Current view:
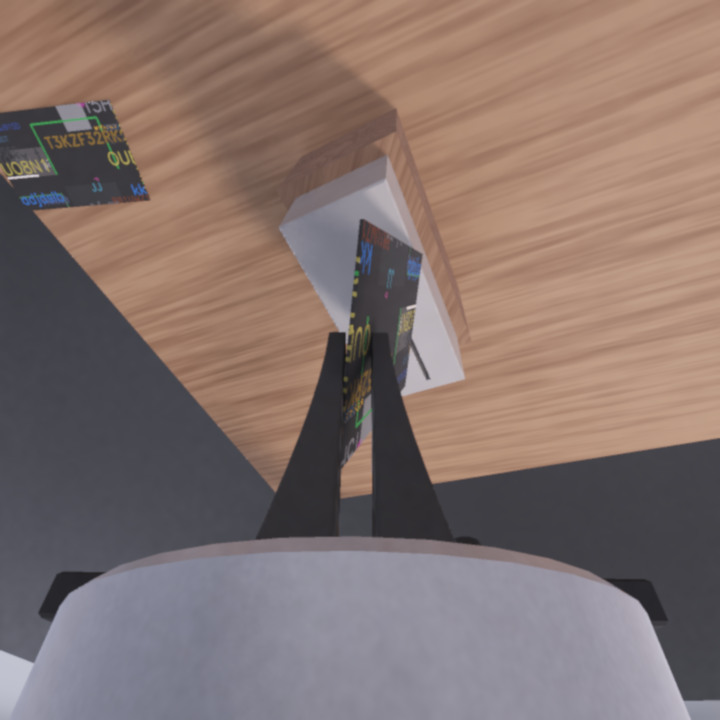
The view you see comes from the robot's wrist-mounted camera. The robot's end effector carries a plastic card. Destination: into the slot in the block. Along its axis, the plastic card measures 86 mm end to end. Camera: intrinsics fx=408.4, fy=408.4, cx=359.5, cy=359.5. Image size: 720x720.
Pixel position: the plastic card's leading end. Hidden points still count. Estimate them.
(412, 322)

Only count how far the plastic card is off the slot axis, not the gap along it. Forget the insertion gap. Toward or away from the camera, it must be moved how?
Away from the camera

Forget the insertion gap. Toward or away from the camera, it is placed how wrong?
Too much toward the camera

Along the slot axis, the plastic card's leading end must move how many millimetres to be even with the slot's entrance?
13.5 mm

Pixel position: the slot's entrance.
(408, 337)

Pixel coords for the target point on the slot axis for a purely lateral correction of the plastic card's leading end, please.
(409, 356)

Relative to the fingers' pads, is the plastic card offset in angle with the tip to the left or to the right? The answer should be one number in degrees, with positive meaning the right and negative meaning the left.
16

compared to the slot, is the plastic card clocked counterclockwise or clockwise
clockwise

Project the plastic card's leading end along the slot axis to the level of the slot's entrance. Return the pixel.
(411, 304)

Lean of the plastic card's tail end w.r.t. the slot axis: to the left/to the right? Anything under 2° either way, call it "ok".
Left

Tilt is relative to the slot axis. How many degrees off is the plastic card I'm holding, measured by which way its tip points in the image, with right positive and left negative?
9°

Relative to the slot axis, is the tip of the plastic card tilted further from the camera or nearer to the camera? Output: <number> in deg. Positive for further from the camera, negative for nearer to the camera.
30

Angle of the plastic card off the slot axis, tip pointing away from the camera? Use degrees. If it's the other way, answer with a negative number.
30

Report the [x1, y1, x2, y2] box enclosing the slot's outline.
[383, 287, 430, 380]

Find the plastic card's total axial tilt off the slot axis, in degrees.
31°
